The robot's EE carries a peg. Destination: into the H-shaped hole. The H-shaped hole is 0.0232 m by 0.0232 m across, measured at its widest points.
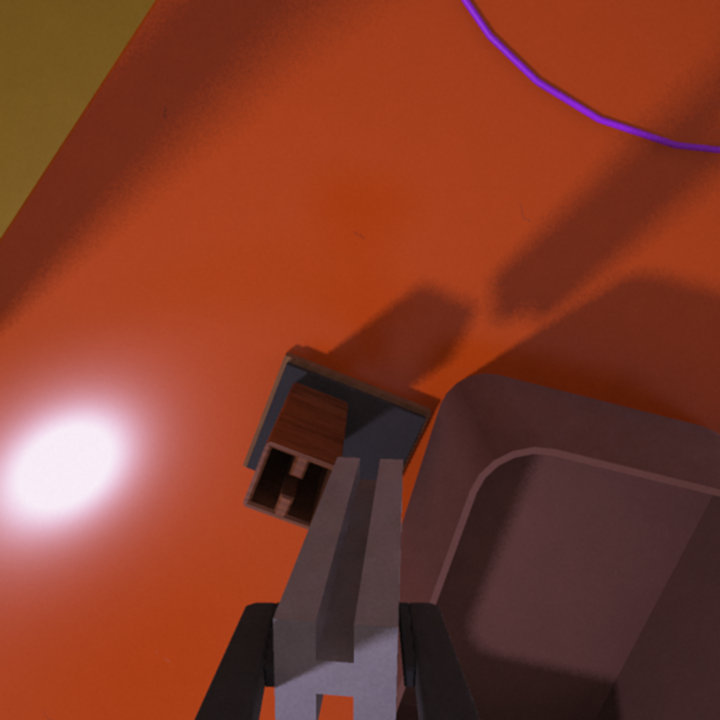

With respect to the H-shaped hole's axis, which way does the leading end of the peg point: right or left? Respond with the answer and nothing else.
right
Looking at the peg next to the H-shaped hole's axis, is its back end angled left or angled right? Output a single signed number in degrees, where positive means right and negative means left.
-5
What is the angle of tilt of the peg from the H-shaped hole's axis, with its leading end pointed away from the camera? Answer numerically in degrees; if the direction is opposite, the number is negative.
+7
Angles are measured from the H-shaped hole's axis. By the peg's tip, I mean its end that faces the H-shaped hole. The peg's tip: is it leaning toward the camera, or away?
away
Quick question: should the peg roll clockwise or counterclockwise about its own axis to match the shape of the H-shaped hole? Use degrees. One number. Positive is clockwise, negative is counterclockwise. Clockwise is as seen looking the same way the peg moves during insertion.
+22
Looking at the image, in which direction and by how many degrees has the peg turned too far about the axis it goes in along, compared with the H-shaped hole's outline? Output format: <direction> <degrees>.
counterclockwise 22
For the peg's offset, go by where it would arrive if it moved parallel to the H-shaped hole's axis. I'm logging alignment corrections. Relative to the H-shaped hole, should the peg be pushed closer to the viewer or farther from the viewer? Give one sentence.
It should be pushed farther from the viewer.
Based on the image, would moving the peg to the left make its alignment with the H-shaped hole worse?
No
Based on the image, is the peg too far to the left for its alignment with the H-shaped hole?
No
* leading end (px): [369, 489]
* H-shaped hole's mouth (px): [291, 487]
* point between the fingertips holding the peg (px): [342, 609]
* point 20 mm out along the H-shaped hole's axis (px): [282, 520]
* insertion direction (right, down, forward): [0.02, -0.30, 0.95]
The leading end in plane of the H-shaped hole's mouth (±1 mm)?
no
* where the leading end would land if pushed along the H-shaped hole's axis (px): [369, 474]
